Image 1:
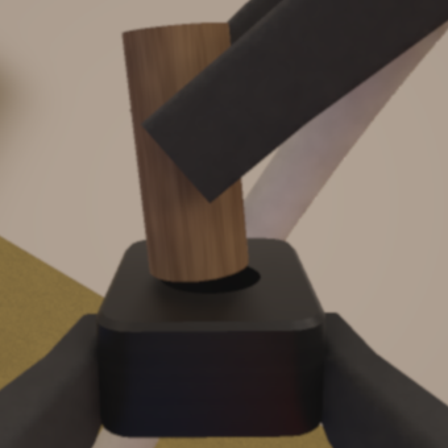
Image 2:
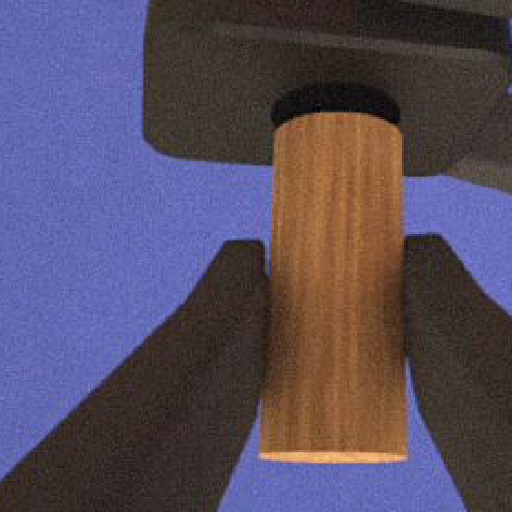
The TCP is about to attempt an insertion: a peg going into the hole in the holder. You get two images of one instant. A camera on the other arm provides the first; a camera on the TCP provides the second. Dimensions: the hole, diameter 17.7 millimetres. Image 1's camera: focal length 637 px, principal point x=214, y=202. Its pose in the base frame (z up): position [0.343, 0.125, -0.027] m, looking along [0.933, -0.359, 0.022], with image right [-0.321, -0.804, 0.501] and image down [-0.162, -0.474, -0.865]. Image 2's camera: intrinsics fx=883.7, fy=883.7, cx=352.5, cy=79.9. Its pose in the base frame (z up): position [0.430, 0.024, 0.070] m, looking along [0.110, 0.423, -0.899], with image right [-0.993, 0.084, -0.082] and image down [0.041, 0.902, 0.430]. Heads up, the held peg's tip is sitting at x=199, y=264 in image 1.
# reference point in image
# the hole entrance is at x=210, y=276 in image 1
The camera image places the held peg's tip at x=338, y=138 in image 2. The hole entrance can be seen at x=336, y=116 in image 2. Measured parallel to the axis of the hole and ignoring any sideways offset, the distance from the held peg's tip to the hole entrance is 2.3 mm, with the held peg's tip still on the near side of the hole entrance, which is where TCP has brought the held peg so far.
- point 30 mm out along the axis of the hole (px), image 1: x=209, y=103
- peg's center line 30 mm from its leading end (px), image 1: x=181, y=90
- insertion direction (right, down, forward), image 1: [0.00, 0.98, 0.21]
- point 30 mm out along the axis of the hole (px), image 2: x=337, y=339
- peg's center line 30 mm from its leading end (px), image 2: x=334, y=368
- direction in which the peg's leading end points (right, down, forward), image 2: [0.01, -0.89, 0.46]
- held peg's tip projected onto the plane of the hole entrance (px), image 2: x=338, y=124
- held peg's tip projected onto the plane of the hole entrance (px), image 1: x=199, y=277
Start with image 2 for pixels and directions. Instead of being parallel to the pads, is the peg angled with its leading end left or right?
right
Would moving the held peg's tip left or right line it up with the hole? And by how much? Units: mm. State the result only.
0 mm
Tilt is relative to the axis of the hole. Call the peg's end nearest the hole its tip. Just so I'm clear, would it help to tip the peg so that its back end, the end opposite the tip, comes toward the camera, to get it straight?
Yes
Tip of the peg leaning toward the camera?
Yes
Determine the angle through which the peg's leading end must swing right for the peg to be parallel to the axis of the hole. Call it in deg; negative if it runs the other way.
-1.4
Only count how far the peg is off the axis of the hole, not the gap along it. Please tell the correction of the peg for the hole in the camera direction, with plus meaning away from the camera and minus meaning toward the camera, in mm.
-2 mm
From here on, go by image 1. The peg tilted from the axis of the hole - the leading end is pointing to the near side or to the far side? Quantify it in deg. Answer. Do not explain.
near side, 0.5 degrees
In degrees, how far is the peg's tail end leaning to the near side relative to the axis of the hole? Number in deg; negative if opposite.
-0.5
